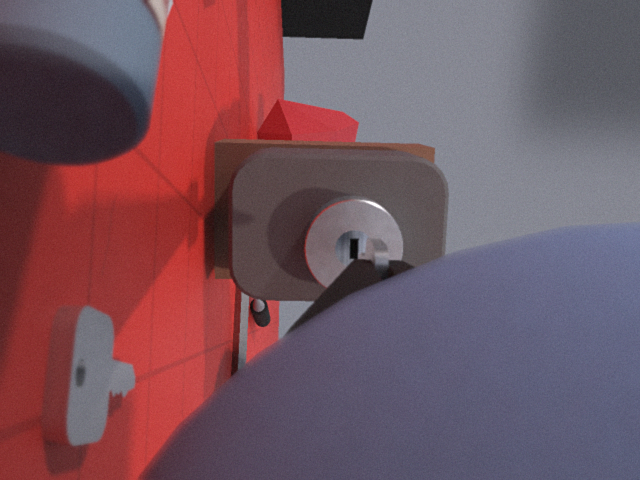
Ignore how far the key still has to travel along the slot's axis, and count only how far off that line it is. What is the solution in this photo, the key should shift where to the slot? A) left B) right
A

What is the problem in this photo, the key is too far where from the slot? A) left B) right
B

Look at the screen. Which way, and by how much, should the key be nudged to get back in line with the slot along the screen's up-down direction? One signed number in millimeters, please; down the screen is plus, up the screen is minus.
+1.1 mm

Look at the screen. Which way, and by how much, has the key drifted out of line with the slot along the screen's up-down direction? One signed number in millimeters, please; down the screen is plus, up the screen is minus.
-1.1 mm

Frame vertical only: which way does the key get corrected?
Toward the bottom
